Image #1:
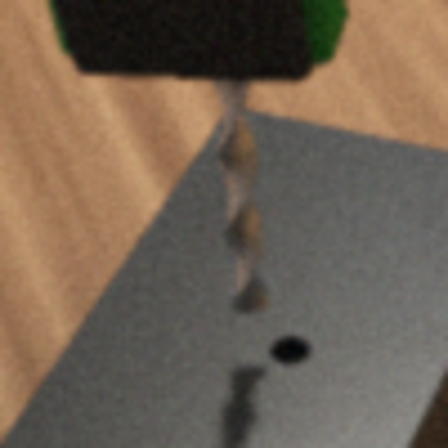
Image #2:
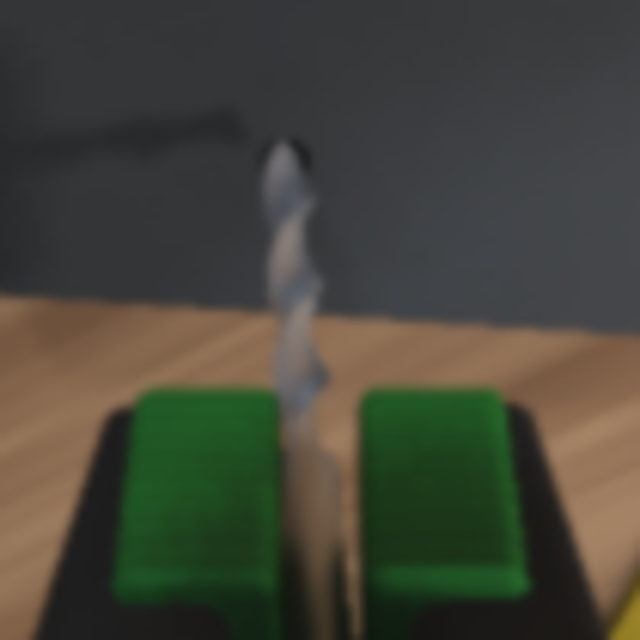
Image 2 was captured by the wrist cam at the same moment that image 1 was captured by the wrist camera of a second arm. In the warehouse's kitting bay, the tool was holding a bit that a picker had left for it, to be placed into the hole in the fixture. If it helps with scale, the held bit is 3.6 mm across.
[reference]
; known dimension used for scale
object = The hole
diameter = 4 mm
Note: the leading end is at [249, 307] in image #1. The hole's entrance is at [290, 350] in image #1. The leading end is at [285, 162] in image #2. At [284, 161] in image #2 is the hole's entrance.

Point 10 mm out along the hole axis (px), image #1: [285, 270]
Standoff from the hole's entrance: 0.5 cm
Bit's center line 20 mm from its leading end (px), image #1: [234, 137]
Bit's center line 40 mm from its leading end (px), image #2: [319, 615]
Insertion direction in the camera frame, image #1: [-0.01, 0.72, 0.69]
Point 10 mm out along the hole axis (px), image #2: [292, 249]
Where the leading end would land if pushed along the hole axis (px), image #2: [282, 120]
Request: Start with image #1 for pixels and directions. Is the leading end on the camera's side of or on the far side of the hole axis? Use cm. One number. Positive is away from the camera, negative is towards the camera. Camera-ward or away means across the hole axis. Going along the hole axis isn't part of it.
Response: +0.1
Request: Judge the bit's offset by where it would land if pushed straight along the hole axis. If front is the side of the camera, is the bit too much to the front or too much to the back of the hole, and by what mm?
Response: Too much to the back, 1 mm.
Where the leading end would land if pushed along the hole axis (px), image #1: [253, 346]
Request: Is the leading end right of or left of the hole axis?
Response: Left
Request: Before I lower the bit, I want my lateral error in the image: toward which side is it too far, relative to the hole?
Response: The left.
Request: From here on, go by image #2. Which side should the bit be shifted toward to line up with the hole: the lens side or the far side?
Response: the far side
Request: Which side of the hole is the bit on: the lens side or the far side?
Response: the lens side
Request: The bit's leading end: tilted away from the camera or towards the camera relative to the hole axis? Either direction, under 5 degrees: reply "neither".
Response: neither
